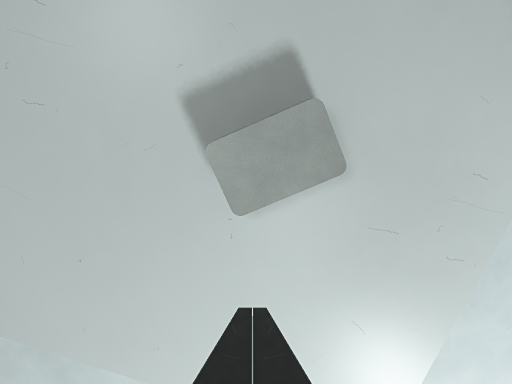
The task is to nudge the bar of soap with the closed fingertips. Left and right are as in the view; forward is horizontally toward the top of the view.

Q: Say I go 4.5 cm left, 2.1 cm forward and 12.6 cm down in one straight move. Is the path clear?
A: Yes.
